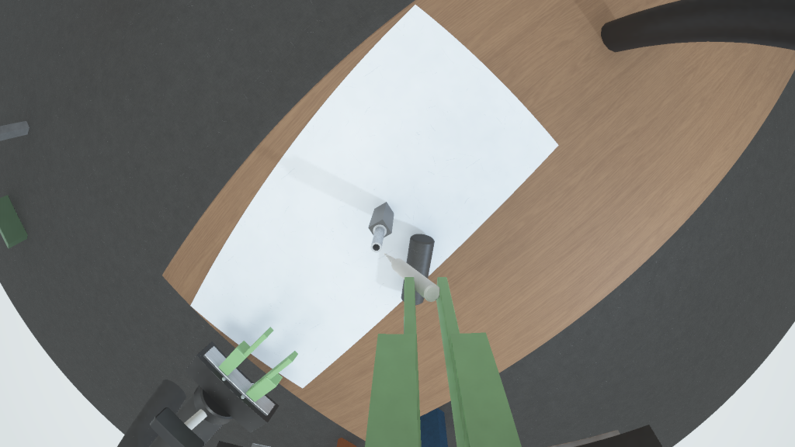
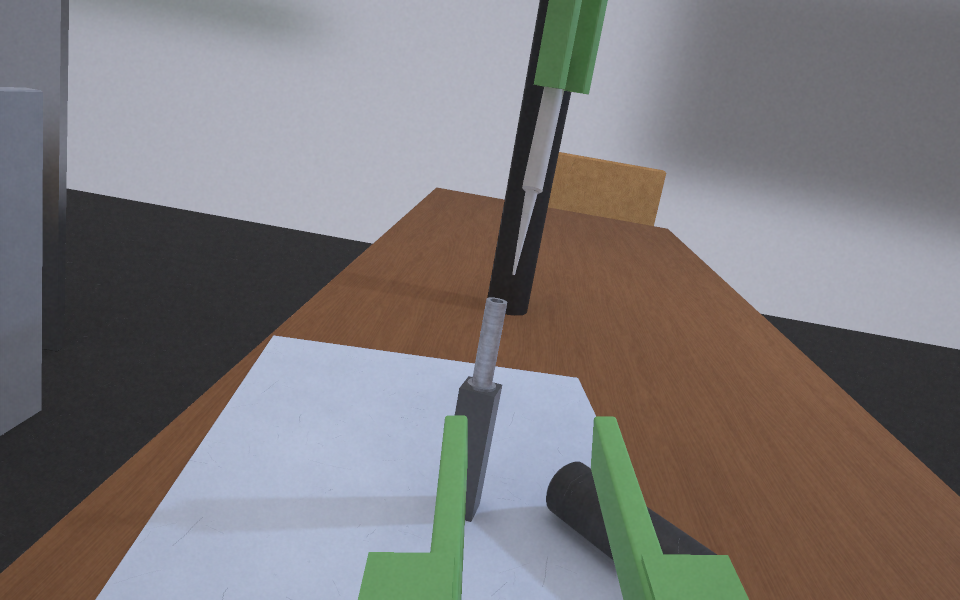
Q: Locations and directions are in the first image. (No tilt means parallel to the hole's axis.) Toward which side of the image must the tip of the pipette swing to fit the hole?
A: Right

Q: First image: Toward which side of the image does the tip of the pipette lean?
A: Left

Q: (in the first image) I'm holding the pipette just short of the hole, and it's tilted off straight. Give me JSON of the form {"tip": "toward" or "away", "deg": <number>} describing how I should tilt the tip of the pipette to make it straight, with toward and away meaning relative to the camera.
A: {"tip": "toward", "deg": 16}

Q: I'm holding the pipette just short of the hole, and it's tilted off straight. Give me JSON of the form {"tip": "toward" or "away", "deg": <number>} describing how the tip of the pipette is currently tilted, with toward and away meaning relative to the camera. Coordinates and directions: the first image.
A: {"tip": "away", "deg": 16}

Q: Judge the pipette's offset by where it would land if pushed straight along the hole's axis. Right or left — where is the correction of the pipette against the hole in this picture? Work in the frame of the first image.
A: Left
